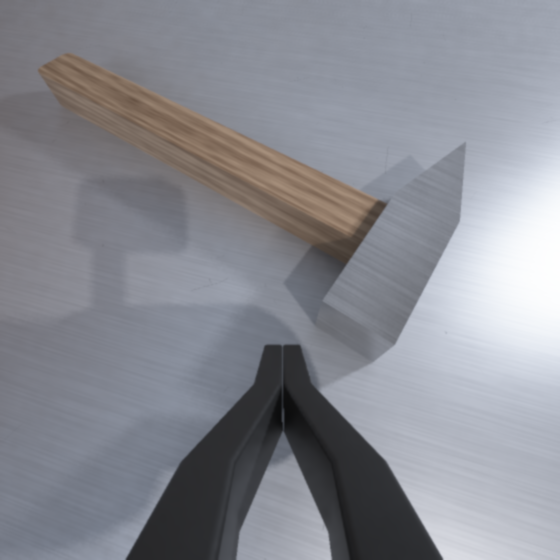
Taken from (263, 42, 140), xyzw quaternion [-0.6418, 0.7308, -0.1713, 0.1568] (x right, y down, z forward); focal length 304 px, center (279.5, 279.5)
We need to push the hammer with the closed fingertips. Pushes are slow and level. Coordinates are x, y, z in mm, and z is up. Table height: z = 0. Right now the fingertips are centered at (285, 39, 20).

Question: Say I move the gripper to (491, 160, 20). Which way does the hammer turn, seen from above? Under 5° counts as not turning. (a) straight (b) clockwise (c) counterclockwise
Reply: a
